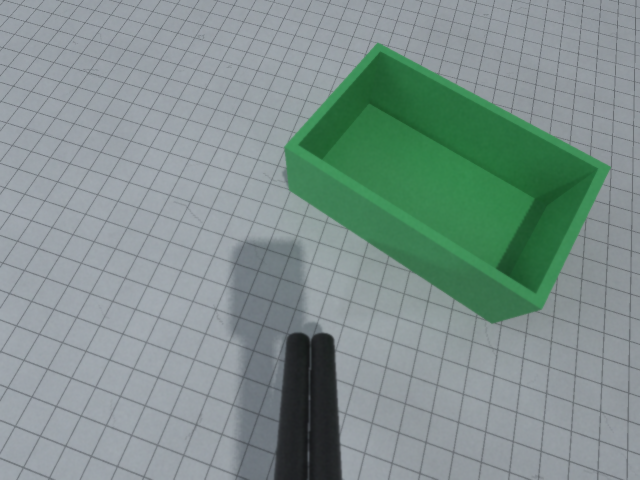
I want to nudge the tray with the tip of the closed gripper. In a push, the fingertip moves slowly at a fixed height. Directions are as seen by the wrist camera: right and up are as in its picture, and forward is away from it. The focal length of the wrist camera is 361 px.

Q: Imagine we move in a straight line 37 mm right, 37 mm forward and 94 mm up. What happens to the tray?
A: It slides, and turns clockwise by about 40° (seen from above).

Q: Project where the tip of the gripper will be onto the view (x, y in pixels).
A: [392, 124]

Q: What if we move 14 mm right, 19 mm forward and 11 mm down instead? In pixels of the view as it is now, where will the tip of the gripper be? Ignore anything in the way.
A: [345, 366]

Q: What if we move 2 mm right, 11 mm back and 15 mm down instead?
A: [314, 410]

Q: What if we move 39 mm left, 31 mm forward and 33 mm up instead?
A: [223, 258]

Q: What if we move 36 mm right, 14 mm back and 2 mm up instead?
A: [421, 362]

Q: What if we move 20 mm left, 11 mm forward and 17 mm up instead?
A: [260, 301]

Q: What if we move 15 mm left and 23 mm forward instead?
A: [275, 337]
